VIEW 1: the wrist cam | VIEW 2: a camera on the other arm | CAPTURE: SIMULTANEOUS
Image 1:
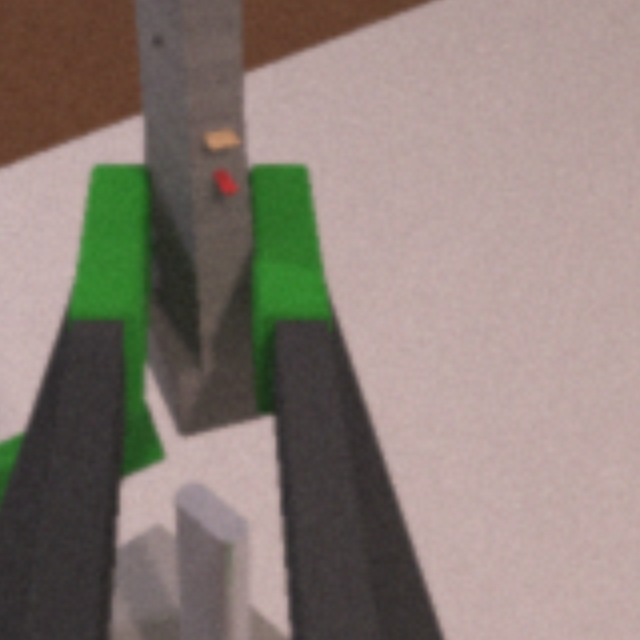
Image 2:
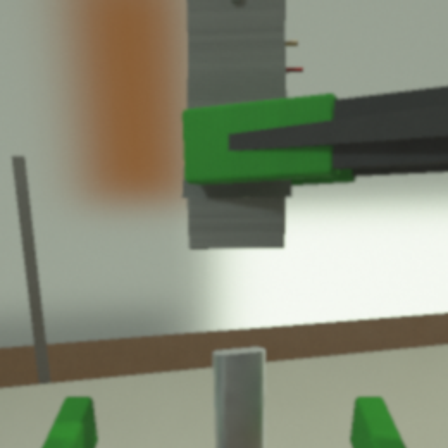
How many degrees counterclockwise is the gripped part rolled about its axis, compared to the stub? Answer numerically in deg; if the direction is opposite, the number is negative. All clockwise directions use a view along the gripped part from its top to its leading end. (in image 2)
-22
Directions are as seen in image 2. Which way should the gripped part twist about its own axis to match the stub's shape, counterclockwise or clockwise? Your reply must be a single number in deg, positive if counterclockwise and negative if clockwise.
22
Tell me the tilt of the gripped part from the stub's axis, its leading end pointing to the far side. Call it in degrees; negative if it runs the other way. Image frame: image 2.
2
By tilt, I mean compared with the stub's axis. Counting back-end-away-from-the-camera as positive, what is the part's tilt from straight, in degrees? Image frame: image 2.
-2 degrees
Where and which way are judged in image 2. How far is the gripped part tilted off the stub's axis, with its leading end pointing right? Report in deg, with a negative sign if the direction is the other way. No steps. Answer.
-1
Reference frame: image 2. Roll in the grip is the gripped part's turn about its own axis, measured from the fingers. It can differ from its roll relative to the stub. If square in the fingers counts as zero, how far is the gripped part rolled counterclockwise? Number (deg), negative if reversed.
17
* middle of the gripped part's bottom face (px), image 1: x=206, y=373
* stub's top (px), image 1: x=211, y=511
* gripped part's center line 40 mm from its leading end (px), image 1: x=189, y=89
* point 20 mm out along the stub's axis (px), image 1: x=208, y=397
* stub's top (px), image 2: x=238, y=351
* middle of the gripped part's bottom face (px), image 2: x=237, y=246
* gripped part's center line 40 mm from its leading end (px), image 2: x=236, y=43
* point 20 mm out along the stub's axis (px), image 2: x=237, y=265
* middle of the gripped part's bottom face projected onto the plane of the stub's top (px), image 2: x=239, y=351
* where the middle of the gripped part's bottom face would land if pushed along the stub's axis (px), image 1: x=210, y=512
